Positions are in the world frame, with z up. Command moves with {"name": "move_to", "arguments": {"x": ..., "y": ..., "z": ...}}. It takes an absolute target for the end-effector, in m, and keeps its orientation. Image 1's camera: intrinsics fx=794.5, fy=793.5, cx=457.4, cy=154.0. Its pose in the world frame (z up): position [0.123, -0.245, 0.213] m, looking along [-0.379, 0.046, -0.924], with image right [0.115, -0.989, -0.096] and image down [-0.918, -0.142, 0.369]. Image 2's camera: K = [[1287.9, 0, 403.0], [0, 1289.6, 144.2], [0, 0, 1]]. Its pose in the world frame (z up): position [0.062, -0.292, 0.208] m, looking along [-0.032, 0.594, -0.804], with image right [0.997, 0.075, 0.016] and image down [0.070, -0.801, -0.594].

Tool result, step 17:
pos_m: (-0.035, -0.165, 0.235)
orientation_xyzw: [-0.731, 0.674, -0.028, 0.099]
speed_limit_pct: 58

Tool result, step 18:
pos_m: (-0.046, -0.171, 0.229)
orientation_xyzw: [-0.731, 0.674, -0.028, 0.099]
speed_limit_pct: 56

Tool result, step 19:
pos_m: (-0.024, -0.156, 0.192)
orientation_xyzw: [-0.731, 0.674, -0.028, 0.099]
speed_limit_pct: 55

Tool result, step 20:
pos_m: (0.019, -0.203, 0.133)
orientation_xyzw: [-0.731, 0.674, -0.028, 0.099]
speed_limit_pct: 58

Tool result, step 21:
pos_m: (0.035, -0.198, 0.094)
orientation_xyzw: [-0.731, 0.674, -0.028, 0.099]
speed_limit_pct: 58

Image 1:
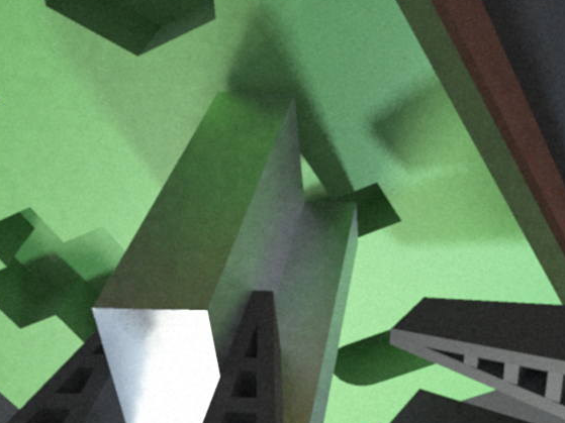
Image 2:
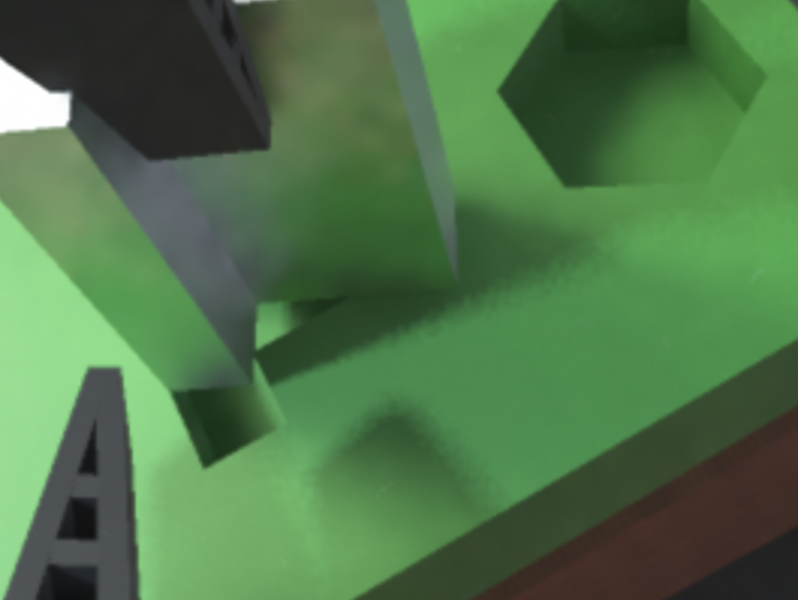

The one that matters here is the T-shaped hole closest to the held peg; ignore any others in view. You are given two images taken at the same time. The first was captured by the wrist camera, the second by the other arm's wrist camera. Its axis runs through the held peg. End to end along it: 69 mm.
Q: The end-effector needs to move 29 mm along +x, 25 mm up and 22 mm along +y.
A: {"name": "move_to", "arguments": {"x": 0.064, "y": -0.176, "z": 0.119}}
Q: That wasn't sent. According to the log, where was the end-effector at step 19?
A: (-0.024, -0.156, 0.192)
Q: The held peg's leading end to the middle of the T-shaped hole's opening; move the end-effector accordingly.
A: {"name": "move_to", "arguments": {"x": 0.029, "y": -0.201, "z": 0.090}}
